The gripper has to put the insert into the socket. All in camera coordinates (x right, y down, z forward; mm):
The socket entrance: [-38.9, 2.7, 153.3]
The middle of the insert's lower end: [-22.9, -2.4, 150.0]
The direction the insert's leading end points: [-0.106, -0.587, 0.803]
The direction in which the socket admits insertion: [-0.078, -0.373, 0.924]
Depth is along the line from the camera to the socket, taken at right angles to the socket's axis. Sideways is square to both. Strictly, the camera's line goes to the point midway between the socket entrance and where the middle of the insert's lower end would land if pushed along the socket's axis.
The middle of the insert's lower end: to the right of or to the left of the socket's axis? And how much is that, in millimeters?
right, 13.0 mm
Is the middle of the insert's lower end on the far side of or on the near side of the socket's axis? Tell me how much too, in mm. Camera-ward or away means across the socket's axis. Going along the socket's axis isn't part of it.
near side, 10.9 mm
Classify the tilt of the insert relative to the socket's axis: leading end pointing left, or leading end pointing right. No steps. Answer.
left
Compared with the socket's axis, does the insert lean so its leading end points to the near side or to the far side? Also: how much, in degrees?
near side, 13°
